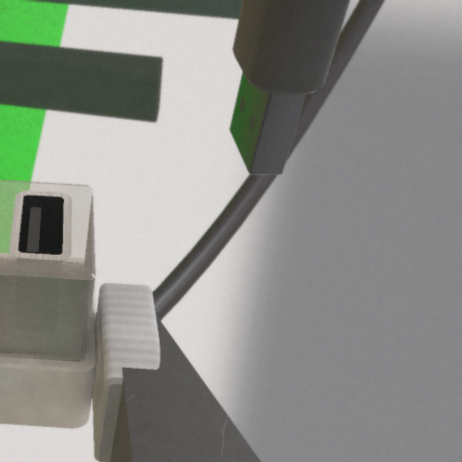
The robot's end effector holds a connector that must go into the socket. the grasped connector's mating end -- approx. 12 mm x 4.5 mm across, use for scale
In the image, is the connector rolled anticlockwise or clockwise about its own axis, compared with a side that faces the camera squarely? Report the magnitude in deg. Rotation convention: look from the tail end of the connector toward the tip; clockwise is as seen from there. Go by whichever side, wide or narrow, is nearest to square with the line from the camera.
anticlockwise, 21.0°

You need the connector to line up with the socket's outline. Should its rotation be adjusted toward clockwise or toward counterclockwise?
It should be adjusted toward clockwise.

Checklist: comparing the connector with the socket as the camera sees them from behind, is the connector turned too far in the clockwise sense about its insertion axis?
No

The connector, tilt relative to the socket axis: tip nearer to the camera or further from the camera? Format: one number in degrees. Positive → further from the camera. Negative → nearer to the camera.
2.4

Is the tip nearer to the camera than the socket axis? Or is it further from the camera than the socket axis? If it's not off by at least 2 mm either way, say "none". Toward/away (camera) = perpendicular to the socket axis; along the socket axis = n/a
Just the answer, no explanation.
further

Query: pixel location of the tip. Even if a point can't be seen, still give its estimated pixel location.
(254, 152)

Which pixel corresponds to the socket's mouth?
(42, 223)

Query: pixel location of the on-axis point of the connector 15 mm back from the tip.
(281, 46)

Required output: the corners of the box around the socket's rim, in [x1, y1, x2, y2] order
[17, 194, 64, 255]

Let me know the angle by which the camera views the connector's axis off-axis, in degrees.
61.2°

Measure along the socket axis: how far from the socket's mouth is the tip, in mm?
1.9 mm

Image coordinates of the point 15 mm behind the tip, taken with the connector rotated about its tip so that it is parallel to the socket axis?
(282, 44)

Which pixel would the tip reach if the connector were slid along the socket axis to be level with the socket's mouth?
(251, 164)
